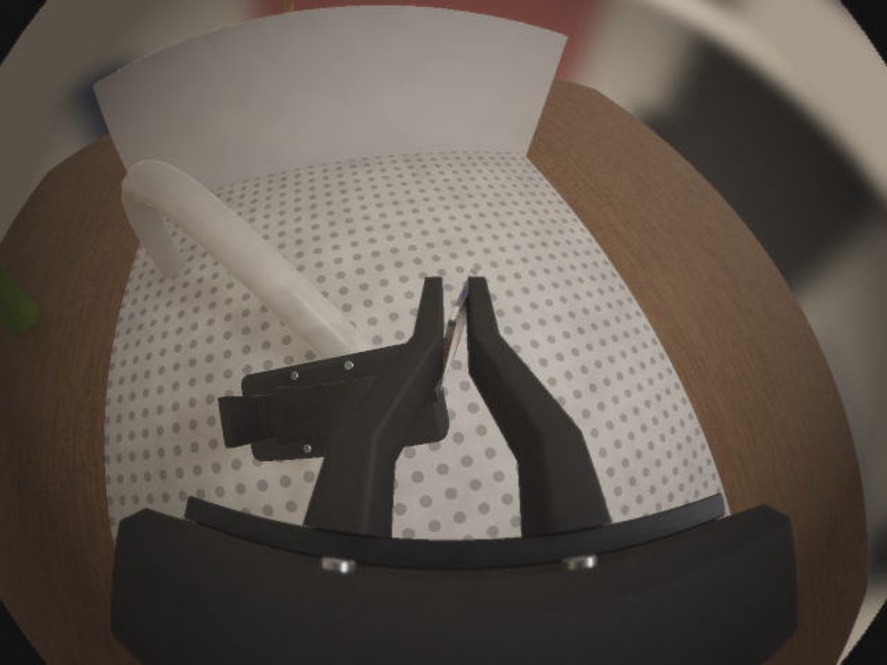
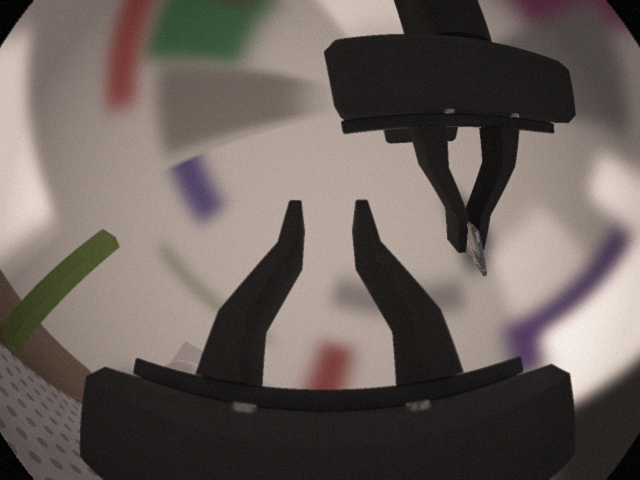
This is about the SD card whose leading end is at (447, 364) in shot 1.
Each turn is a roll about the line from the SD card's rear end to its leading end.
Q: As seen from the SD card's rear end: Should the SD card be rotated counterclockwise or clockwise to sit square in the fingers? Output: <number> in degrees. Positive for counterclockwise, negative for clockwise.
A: +17
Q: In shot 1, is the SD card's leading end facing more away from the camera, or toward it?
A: Away
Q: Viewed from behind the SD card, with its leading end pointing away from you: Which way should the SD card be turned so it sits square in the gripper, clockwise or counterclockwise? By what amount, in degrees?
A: Counterclockwise, 17 deg
